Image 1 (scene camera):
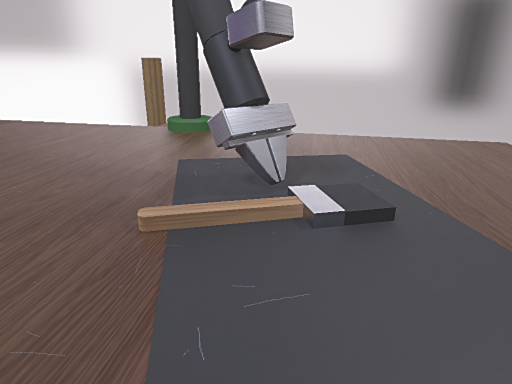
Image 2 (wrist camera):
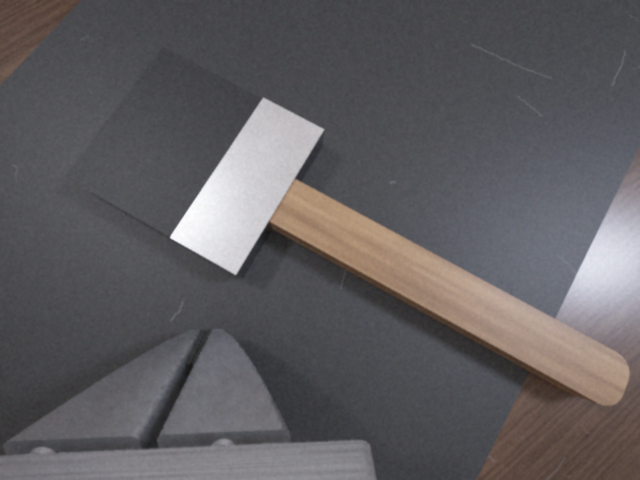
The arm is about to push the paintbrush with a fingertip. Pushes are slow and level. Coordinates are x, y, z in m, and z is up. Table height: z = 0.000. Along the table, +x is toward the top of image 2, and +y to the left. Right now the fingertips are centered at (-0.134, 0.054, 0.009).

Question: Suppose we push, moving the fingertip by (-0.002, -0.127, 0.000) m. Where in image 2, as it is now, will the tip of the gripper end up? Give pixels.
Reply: (585, 347)

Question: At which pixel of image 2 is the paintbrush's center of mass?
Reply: (287, 206)

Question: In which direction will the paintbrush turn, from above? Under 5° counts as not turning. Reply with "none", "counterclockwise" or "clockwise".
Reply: counterclockwise

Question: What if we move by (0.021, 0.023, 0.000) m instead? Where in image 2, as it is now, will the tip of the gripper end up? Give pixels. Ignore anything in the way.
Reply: (143, 277)

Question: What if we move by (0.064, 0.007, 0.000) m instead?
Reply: (200, 161)

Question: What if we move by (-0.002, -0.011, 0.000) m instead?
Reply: (241, 347)
